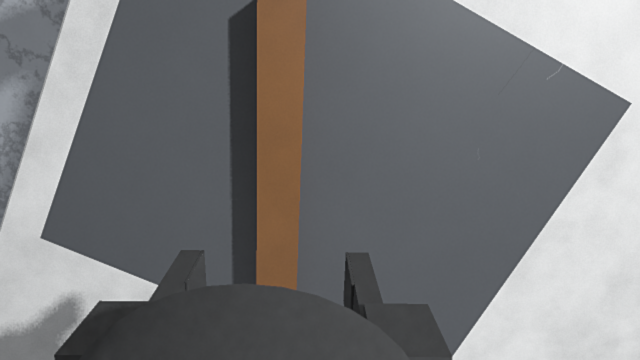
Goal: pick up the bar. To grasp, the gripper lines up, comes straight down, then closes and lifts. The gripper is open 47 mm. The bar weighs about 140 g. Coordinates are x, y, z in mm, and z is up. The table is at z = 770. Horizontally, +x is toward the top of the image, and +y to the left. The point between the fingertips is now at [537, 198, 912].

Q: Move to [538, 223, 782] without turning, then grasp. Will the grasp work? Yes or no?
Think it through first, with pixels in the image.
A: Open fingertips: [214, 167] and [288, 169]
Their height above the table: 12 mm
Way in: a finger hits the bar at [287, 160].
Answer: No

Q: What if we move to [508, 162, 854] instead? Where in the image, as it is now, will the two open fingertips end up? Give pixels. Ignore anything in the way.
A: [312, 264] and [406, 265]

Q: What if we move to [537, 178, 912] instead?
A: [265, 274] and [403, 275]
